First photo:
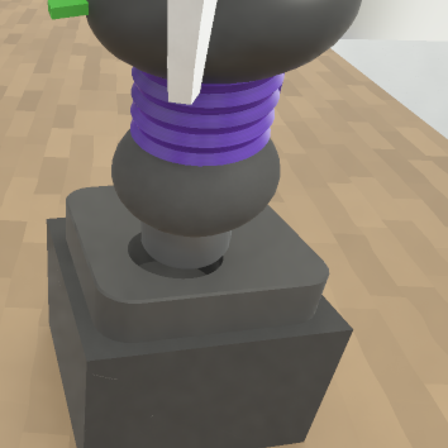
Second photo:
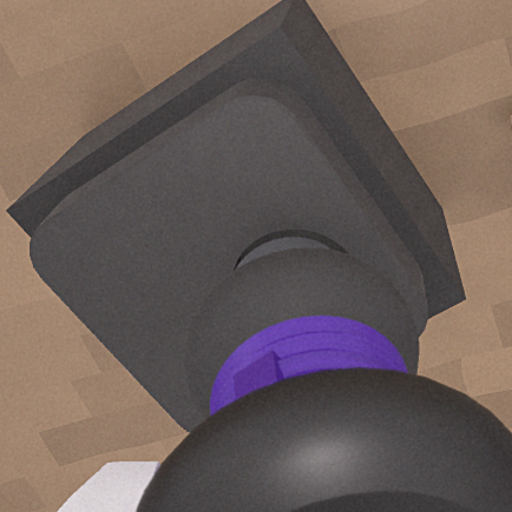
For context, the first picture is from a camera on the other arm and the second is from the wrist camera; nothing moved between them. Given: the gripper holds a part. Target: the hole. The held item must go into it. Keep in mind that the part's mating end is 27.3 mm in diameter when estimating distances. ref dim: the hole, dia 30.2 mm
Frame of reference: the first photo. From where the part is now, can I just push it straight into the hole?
No. Swing the part's rear end 10.4° farther from the camera, pivoting on its tip. Move the part 2 mm left. Then push it straight in.
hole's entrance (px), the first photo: [175, 251]
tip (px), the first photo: [184, 240]
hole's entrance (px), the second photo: [296, 286]
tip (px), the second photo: [289, 288]
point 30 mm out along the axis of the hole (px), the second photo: [285, 367]
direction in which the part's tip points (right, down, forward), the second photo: [-0.16, -0.40, 0.90]
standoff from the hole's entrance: 4 mm
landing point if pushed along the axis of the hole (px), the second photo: [291, 279]
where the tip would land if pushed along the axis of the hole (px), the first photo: [182, 250]
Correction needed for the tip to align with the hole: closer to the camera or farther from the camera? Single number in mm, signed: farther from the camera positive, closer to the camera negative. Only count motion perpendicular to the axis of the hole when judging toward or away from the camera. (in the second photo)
2
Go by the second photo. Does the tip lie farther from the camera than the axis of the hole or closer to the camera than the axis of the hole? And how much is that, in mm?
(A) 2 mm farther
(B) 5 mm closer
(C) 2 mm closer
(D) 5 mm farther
C
